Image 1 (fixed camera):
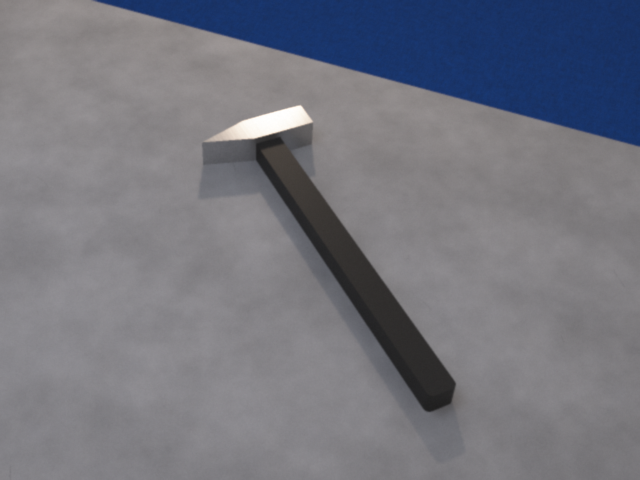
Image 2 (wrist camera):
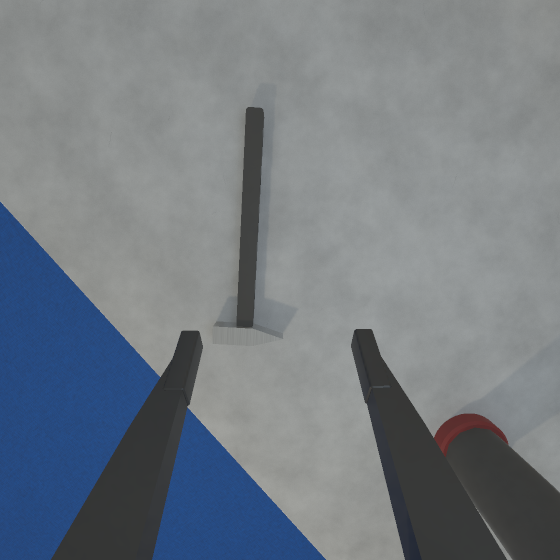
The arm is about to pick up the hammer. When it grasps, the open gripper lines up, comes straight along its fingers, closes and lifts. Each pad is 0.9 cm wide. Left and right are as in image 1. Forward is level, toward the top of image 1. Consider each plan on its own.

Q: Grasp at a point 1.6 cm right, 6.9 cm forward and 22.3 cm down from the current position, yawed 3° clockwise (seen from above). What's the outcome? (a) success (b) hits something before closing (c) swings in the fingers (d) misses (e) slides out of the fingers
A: a

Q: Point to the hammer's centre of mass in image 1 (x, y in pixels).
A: (277, 154)

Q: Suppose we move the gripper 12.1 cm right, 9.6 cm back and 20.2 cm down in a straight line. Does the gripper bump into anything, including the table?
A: No.

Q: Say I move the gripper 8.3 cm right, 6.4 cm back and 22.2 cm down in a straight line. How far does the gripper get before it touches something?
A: All the way
